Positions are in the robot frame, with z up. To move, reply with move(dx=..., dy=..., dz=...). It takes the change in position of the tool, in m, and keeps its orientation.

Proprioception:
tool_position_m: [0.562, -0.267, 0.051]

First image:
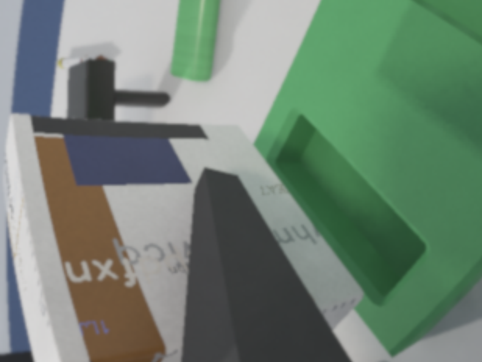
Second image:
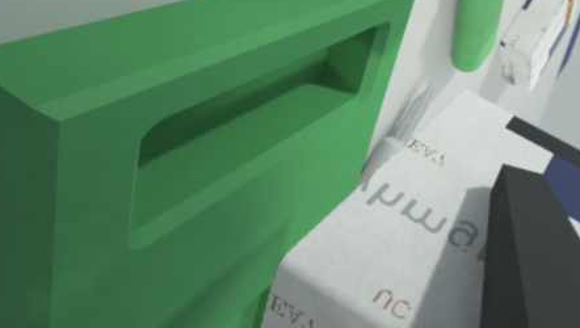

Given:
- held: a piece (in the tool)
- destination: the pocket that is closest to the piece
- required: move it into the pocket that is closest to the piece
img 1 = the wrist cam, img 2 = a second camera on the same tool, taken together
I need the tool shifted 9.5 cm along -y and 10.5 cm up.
move(dx=0.000, dy=-0.095, dz=0.105)
